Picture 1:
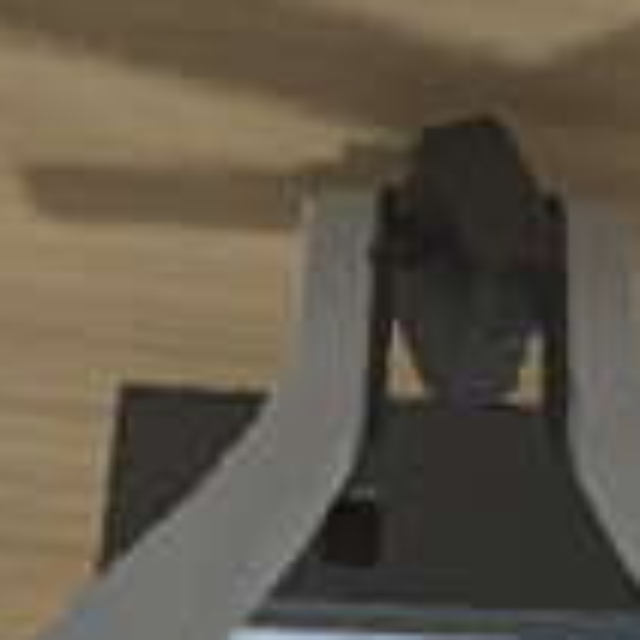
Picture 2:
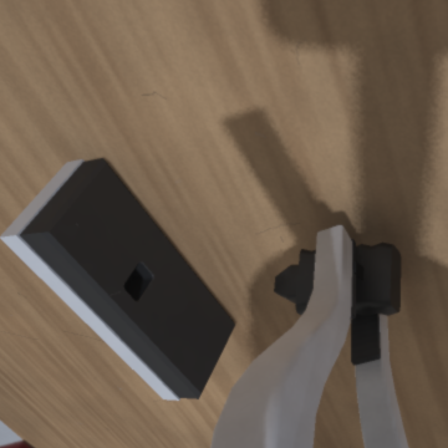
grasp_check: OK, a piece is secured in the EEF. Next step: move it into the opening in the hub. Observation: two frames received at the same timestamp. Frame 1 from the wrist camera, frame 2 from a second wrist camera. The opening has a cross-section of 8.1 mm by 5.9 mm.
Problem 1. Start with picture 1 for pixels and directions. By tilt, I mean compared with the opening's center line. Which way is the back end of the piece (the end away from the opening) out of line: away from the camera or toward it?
Away from the camera
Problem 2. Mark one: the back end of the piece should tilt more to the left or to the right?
left
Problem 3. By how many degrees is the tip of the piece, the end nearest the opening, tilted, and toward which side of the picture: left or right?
6° to the left
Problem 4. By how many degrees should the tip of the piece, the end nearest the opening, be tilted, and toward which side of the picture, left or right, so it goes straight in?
6° to the right
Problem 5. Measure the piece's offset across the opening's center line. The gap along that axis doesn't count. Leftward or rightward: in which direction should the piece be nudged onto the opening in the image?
Leftward
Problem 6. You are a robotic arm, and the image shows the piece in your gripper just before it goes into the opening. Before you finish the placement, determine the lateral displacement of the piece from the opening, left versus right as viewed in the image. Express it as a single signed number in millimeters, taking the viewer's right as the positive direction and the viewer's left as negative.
+7.4 mm
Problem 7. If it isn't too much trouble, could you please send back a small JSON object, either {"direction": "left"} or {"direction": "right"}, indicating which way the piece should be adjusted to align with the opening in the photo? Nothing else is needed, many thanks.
{"direction": "left"}
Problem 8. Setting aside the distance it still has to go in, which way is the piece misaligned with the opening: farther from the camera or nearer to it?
Farther
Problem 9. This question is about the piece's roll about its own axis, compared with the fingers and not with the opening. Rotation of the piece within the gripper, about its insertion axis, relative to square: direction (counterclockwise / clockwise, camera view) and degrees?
counterclockwise, 24°
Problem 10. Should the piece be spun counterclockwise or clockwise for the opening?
Clockwise
